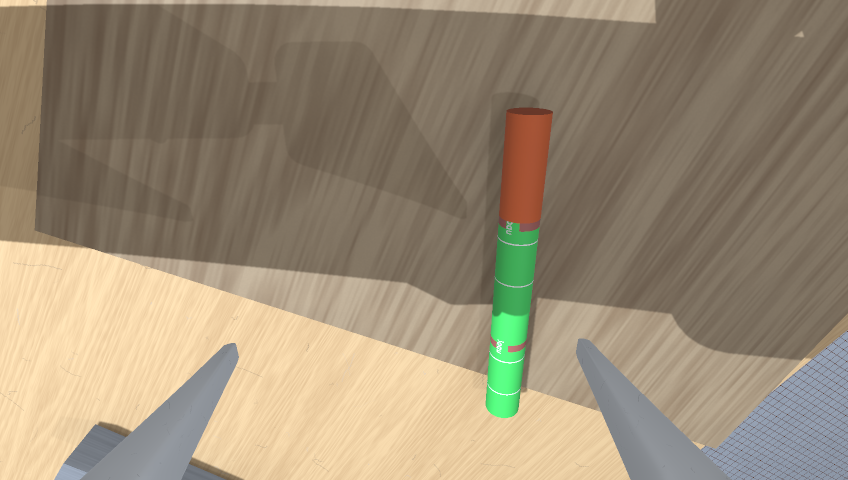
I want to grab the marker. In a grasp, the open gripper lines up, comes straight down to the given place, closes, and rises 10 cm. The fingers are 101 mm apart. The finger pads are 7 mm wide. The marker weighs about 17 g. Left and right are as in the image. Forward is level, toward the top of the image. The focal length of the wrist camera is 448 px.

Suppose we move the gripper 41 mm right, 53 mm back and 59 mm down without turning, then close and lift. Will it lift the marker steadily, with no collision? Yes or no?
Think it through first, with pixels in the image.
Open fingertips: [390, 358] and [605, 355]
Their height above the table: 5 mm
Way in: clear.
The fingers overlap it by 11 mm from their tips.
Width at the pads: 15 mm
Once gripped, the pads press on it head-on.
Weight: about 17 g
Center of mass: [513, 280], 43 mm horizontally from the middle of where it's gripped
The pads can hold that.
Answer: Yes
